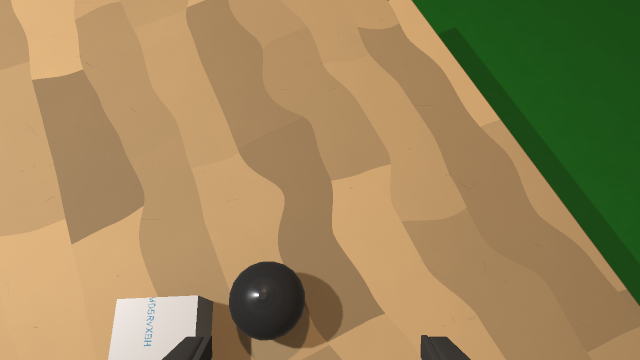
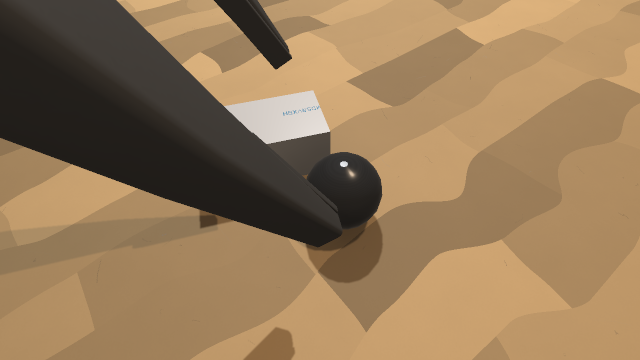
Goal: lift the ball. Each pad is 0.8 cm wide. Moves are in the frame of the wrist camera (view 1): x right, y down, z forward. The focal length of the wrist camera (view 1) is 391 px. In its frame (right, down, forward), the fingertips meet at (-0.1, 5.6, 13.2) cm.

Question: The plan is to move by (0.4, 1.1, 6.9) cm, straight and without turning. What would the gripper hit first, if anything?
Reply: The ball

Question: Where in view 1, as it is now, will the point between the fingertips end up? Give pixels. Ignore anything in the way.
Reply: (325, 309)

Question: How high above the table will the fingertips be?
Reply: 2.2 cm
